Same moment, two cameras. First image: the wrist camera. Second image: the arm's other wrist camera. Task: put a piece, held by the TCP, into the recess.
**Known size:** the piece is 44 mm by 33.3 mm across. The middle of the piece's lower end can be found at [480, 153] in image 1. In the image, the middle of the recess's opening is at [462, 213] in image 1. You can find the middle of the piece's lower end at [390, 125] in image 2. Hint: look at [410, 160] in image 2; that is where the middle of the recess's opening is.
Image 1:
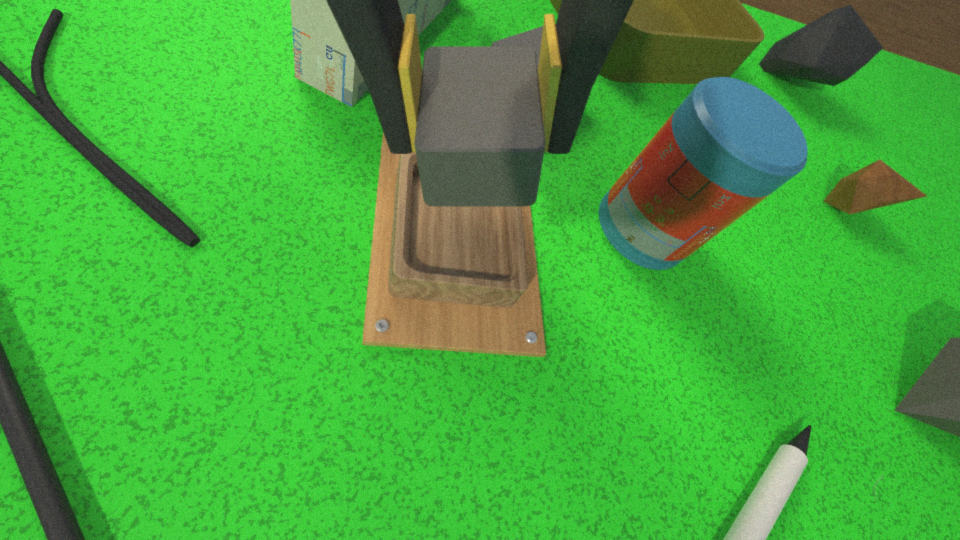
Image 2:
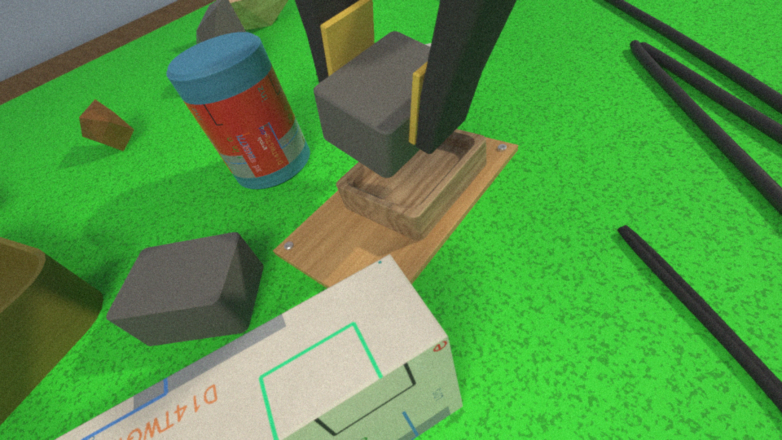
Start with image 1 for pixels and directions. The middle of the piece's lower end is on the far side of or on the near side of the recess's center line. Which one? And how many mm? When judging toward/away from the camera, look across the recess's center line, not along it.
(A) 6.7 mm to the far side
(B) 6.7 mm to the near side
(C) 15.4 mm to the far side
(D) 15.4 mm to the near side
A
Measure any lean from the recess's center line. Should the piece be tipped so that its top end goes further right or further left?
right
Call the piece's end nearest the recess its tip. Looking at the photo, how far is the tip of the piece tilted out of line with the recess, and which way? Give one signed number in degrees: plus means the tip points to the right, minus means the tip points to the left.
16°
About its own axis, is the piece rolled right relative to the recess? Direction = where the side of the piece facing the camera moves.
no
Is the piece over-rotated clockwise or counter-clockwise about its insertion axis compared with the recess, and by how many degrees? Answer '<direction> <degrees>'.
clockwise 2
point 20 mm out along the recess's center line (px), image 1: [479, 176]
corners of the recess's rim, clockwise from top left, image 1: [414, 154], [507, 171], [515, 277], [408, 265]
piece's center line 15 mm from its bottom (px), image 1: [480, 115]
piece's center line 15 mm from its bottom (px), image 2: [390, 94]
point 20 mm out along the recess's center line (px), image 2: [402, 121]
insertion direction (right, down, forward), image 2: [0.20, 0.67, 0.71]
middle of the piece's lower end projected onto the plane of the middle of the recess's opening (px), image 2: [401, 170]
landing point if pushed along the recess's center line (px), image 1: [461, 197]
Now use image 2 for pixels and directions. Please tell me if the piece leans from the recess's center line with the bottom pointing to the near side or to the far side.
far side
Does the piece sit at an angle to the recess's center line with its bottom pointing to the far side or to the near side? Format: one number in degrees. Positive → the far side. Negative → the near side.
13
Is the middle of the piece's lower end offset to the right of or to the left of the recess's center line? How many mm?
4.9 mm left
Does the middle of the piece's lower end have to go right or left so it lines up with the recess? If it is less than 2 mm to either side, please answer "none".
right
